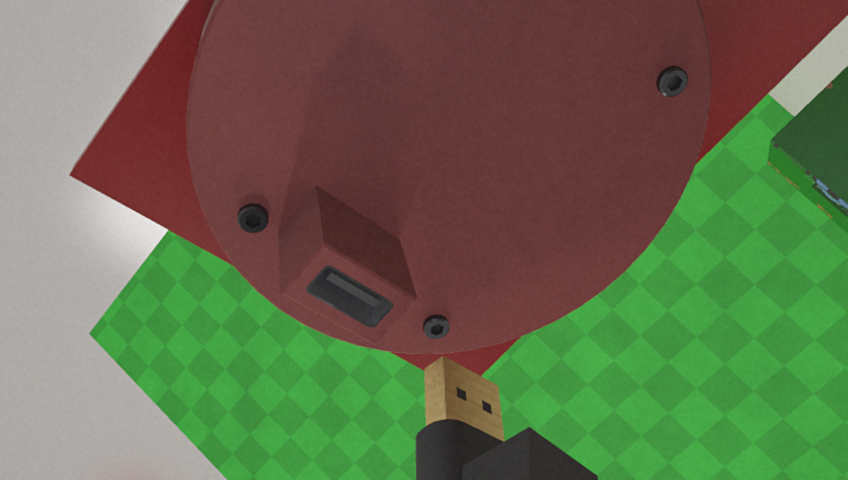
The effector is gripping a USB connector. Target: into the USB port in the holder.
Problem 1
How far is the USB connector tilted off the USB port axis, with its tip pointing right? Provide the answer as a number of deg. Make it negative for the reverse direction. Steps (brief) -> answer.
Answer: Tip at (461, 376)
10 mm back along its center line: (465, 432)
If it were straight, that would be at (477, 422)
The difference has a component of 12.9 px left
At about 6.85 px/mm, that's 12.9 / 6.85 = 1.9 mm
Its back end leans asin(1.9 / 10) = 11° that way, so its tip points right
So: 11
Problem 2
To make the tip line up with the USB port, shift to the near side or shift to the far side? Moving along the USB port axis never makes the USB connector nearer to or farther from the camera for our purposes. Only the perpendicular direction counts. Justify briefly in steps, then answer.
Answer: Tip at (461, 376), USB port at (350, 297)
Gap along the axis ≈ 7.3 mm
Pushed straight in, it lands at (451, 347)
Its miss has a component of 74.0 px to the far side
Scale that way ≈ 4.97 px/mm
Offset = 74.0 / 4.97 = 14.9 mm
So: near side
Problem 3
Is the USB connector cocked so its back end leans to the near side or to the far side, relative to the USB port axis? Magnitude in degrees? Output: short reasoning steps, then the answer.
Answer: If it were straight, the USB connector would be seen about 43° from end-on
It's seen about 53° from end-on
Its back end leans 53 - 43 = 10° to the far side, so its tip points to the near side
So: far side, 10°
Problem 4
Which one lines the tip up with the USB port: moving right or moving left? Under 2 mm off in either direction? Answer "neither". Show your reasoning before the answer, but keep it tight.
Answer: Tip at (461, 376), USB port at (350, 297)
Gap along the axis ≈ 7.3 mm
Pushed straight in, it lands at (451, 347)
Its miss has a component of 85.1 px right
Scale that way ≈ 6.31 px/mm
Offset = 85.1 / 6.31 = 13.5 mm
So: left
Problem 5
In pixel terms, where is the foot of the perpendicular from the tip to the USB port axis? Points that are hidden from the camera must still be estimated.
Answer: (355, 326)
